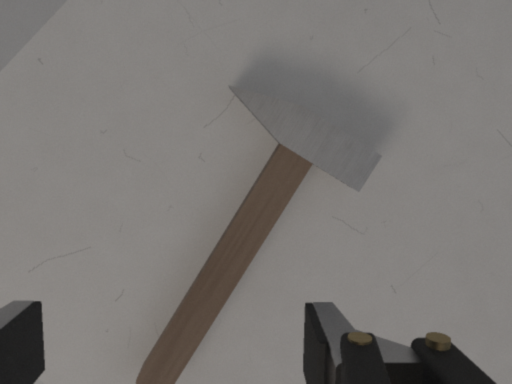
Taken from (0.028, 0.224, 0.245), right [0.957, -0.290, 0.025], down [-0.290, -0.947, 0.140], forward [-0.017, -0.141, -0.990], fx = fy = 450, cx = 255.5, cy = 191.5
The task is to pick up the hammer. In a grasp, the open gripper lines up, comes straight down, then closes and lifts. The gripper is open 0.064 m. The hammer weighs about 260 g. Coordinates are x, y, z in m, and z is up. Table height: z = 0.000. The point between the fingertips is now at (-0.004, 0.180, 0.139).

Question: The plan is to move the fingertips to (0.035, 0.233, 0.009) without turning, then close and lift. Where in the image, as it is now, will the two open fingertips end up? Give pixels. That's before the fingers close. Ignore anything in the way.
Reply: (190, 107) and (314, 109)

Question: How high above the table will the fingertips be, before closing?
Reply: 0.009 m

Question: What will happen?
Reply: A finger hits the hammer on the way in.

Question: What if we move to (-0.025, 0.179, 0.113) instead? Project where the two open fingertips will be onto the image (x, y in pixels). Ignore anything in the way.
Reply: (15, 320) and (225, 320)

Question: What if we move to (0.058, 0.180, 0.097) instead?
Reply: (273, 226) and (461, 228)

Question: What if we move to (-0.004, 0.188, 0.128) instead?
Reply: (51, 290) and (290, 291)
